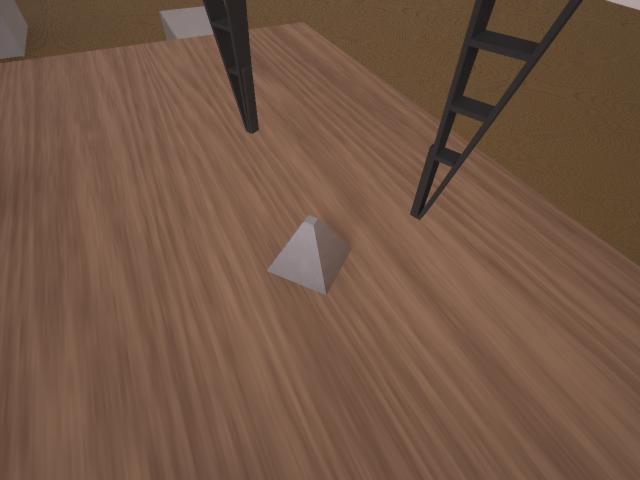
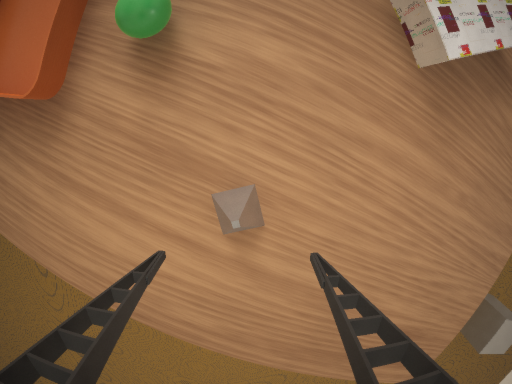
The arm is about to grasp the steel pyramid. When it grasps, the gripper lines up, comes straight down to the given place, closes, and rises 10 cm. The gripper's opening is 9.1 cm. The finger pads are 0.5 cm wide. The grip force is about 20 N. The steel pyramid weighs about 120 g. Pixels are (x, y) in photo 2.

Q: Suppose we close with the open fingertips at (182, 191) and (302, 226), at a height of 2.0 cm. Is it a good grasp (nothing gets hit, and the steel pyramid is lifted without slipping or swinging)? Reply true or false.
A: false
